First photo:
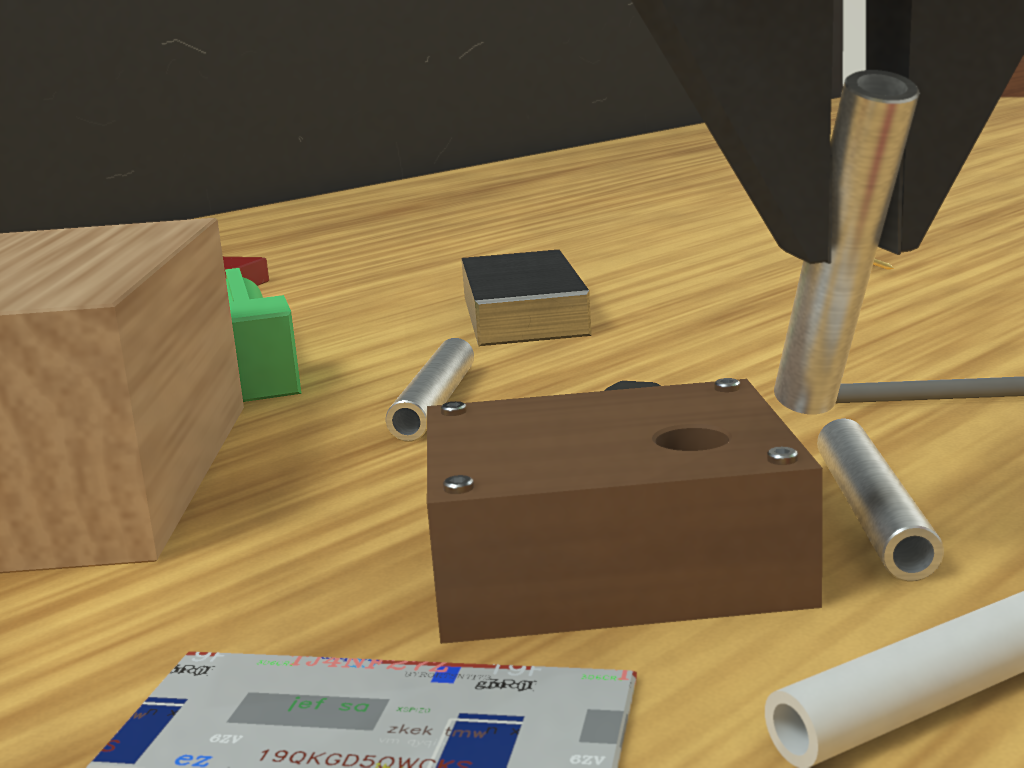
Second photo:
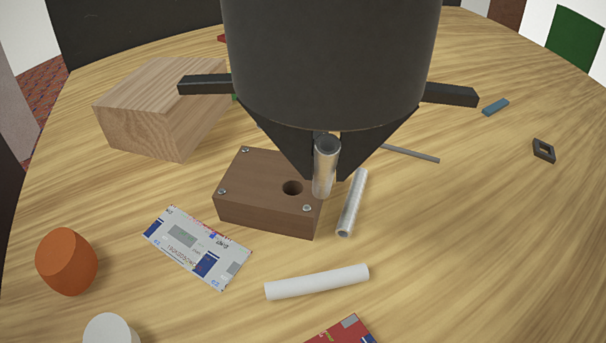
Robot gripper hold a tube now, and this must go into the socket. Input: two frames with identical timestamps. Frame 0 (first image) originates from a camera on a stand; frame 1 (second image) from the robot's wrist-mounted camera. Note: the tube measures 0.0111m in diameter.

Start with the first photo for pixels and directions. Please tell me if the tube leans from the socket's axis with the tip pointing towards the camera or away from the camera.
away
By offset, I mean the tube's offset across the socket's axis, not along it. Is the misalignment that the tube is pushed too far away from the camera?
No
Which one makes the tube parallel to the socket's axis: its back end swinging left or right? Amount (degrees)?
left, 10°
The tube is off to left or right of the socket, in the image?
Right
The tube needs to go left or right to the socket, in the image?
Left
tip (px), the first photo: [804, 394]
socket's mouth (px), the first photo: [691, 437]
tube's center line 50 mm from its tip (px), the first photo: [867, 144]
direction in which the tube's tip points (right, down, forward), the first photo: [-0.05, 0.78, 0.63]
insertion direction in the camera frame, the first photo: [0.07, 0.95, 0.30]
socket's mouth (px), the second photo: [292, 187]
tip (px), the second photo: [321, 190]
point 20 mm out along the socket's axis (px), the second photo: [291, 164]
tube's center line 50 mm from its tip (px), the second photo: [326, 154]
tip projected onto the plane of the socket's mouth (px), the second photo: [320, 199]
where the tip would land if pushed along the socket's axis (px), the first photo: [804, 438]
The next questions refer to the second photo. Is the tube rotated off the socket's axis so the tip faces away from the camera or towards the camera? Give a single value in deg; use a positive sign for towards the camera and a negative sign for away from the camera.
-23
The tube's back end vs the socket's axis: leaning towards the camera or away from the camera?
towards
